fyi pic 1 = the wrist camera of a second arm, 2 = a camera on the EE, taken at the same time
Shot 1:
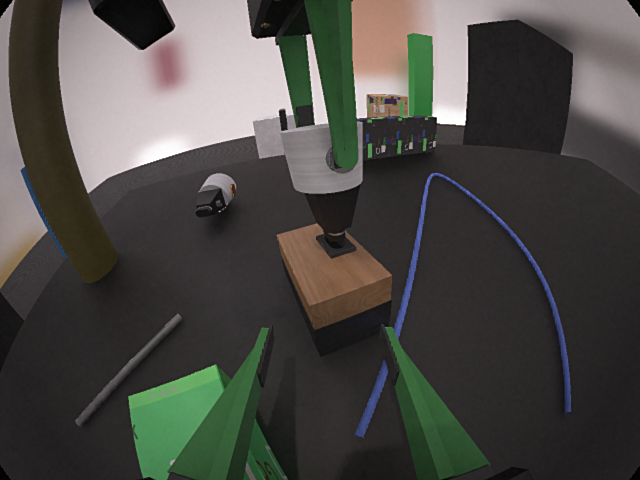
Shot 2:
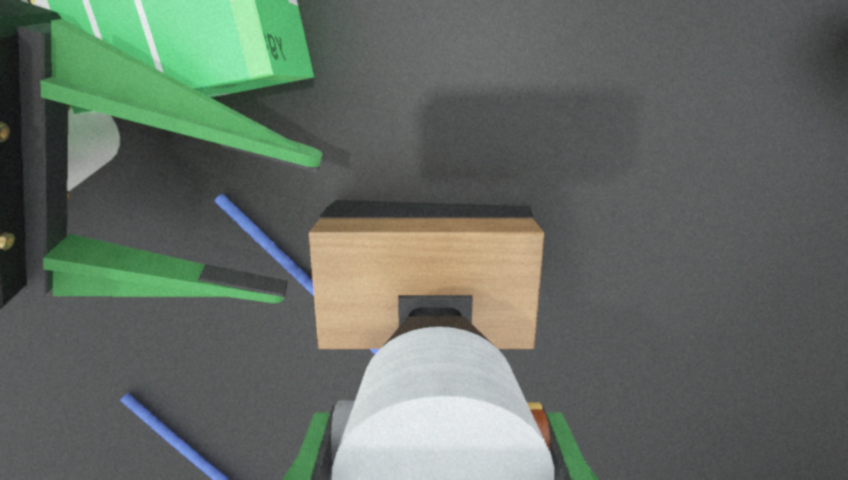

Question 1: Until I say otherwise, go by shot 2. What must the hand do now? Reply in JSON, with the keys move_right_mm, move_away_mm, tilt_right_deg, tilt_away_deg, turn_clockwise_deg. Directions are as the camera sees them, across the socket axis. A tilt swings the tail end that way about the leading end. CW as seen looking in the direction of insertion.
{"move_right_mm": 0.0, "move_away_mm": 0.0, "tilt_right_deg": 0, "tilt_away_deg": 0, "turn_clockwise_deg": 0}
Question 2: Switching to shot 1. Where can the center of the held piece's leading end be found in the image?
[334, 234]
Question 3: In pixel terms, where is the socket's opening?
[334, 240]
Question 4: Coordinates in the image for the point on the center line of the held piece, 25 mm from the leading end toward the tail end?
[329, 195]
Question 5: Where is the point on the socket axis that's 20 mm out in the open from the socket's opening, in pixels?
[331, 210]
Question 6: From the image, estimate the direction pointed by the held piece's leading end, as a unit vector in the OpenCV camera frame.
[0.13, 0.86, 0.50]
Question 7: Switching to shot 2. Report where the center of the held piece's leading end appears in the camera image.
[435, 326]
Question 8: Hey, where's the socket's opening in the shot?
[435, 320]
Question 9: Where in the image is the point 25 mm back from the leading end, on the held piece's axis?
[437, 370]
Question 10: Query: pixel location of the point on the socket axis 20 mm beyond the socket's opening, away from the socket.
[436, 352]
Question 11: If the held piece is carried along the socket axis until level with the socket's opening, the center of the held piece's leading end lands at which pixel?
[435, 320]
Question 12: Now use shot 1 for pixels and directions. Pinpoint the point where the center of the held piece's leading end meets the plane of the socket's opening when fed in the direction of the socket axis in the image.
[334, 240]
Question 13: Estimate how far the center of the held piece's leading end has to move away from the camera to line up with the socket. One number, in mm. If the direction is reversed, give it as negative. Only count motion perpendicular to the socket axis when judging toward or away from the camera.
0
